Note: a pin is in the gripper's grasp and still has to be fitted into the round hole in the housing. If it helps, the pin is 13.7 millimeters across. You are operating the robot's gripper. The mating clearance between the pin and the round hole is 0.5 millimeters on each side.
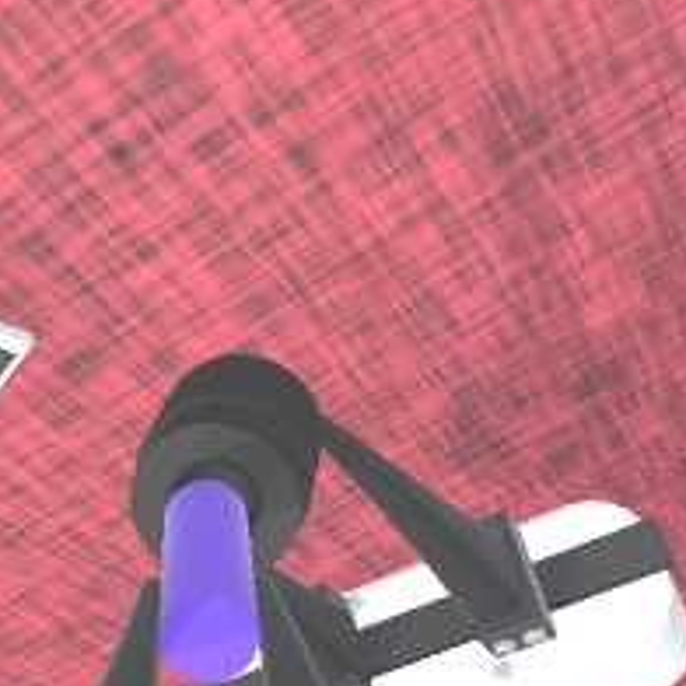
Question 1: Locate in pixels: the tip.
(205, 518)

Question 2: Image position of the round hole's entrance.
(214, 505)

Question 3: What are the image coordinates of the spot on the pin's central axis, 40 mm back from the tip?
(209, 632)

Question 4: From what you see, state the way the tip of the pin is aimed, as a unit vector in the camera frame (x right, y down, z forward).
[-0.04, -0.37, 0.93]

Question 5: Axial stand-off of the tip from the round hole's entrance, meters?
0.0095 m

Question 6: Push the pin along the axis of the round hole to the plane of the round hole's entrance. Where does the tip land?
(214, 496)

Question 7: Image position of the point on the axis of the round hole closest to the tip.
(206, 527)

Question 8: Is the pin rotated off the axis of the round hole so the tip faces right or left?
Left

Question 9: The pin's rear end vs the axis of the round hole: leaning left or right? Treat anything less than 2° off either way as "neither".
Right

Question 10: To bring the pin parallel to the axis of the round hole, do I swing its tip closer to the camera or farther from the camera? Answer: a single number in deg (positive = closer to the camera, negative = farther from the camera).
+3

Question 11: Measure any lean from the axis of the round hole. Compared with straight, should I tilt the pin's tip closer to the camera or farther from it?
Closer to the camera.
